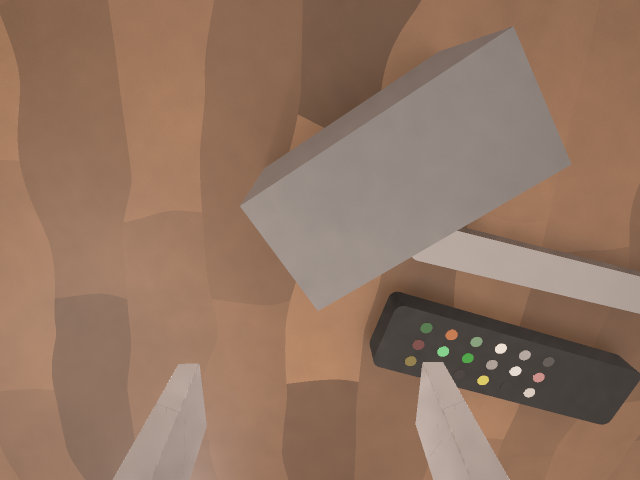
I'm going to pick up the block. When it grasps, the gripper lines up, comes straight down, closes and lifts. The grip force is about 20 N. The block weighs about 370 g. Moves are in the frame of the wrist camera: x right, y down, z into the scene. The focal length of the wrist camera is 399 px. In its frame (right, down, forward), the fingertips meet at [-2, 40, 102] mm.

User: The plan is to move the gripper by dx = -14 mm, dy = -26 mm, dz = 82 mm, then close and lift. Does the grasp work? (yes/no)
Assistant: no
